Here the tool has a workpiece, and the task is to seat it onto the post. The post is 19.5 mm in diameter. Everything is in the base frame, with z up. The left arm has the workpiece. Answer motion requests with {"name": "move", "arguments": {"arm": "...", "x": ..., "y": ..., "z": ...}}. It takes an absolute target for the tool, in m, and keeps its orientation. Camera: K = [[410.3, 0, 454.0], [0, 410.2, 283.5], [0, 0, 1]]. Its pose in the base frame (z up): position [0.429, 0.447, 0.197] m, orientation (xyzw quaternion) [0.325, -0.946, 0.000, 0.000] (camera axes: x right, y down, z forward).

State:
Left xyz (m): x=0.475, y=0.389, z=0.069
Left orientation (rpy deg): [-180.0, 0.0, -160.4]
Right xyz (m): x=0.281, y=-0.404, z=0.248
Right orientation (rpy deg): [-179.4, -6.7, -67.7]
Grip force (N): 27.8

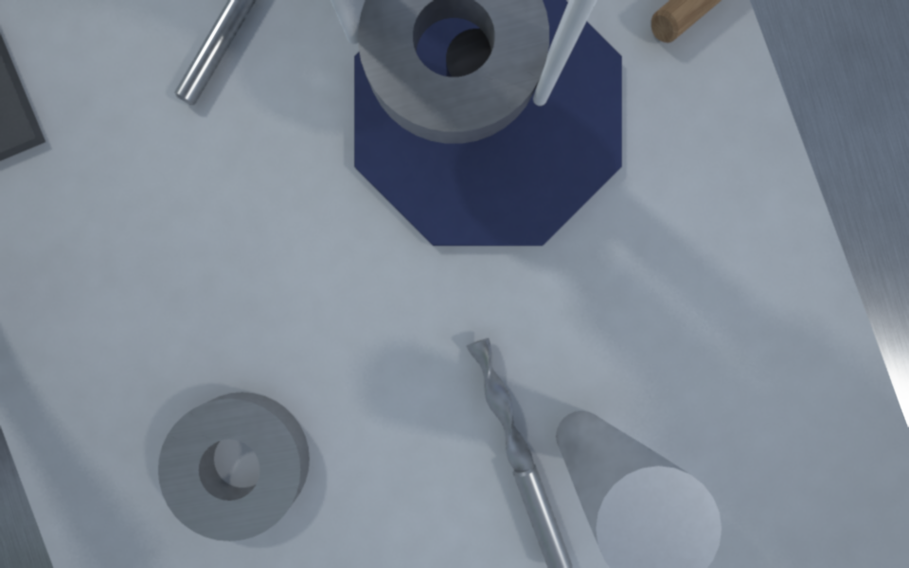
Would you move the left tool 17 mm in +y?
{"name": "move", "arguments": {"arm": "left", "x": 0.475, "y": 0.406, "z": 0.069}}
